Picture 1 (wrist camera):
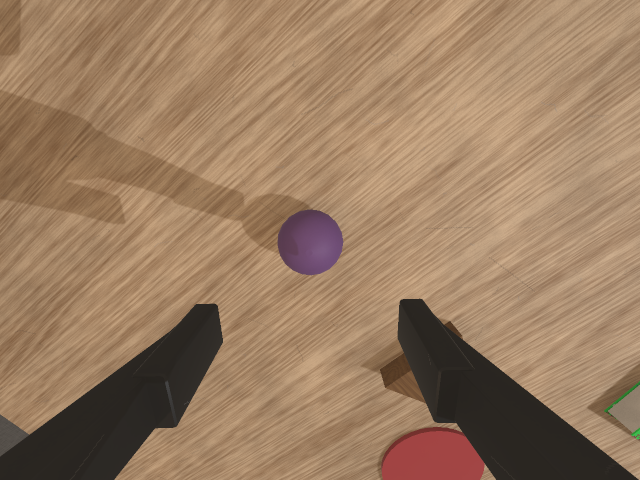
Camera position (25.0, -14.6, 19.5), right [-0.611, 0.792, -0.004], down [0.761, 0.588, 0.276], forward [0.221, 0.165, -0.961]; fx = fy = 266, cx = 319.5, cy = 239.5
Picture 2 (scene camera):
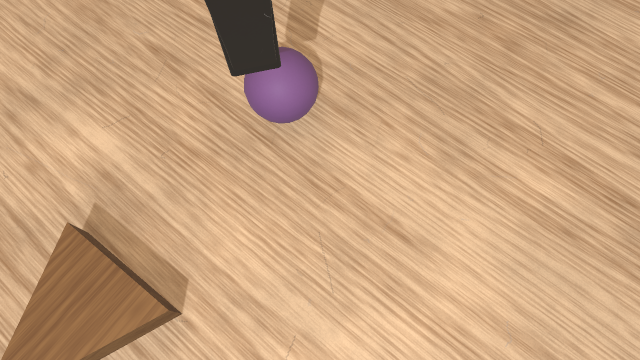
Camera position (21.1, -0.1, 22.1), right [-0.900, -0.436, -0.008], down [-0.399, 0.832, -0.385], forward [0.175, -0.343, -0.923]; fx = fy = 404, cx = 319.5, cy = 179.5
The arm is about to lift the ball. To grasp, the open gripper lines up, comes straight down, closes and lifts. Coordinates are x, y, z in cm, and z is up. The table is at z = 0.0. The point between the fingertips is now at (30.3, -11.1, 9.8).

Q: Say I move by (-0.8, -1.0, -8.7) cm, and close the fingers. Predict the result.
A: It's held firmly, and lifts cleanly.

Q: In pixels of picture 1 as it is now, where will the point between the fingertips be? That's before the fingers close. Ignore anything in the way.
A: (309, 236)

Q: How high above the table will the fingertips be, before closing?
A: 1.2 cm
